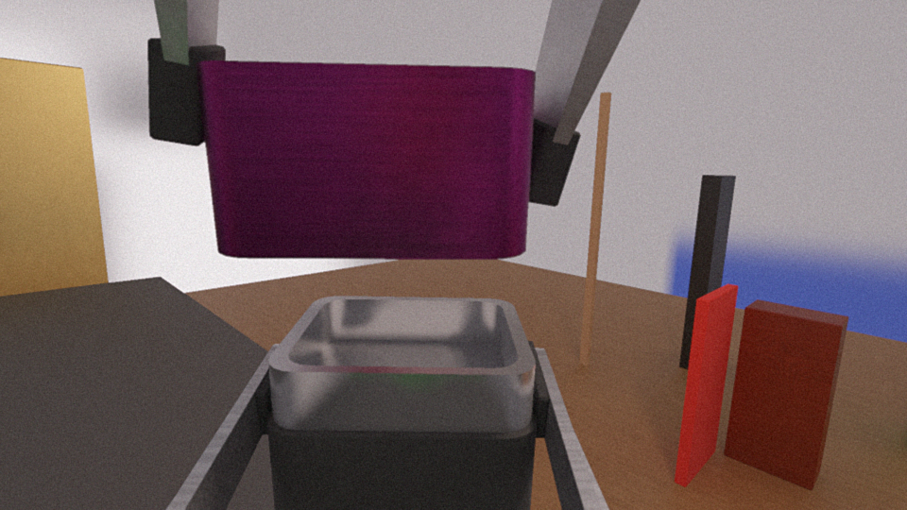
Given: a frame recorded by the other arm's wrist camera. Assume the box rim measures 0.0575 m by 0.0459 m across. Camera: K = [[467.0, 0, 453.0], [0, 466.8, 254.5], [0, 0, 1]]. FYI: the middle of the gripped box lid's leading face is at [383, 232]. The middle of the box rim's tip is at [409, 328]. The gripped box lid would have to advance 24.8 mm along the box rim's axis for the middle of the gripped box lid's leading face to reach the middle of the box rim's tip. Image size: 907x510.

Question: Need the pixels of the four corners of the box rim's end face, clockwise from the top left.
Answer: [318, 295], [511, 298], [541, 375], [258, 371]
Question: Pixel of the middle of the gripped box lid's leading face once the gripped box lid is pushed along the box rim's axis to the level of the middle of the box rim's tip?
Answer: [385, 330]
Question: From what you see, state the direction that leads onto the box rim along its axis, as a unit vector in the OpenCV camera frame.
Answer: [-0.02, 0.97, 0.25]
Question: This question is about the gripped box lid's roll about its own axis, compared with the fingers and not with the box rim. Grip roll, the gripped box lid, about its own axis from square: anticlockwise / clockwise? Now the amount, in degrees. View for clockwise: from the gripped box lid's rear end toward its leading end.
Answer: Clockwise, 12 deg
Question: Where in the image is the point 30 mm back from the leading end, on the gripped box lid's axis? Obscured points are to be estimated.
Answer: [380, 97]
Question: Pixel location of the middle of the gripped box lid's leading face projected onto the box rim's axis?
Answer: [409, 231]
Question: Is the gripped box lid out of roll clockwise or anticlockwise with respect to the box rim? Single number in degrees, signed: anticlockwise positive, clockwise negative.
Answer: +2
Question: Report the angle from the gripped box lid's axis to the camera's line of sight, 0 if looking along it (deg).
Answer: 78 deg
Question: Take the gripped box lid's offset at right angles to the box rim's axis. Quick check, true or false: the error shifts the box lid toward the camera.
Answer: True
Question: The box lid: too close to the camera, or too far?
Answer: Too close
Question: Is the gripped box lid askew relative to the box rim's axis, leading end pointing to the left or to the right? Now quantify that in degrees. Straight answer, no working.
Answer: 0 deg
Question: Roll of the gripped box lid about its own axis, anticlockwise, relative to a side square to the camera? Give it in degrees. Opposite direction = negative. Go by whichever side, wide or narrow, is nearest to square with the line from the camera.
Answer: -6
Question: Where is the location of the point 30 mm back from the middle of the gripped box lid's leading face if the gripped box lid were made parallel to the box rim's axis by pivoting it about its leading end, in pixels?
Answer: [381, 97]
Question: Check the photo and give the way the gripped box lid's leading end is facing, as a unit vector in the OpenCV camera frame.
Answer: [-0.01, 0.97, 0.25]
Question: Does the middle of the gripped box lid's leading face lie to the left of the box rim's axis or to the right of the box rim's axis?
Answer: Left
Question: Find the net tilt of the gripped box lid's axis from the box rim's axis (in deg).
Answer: 0 deg
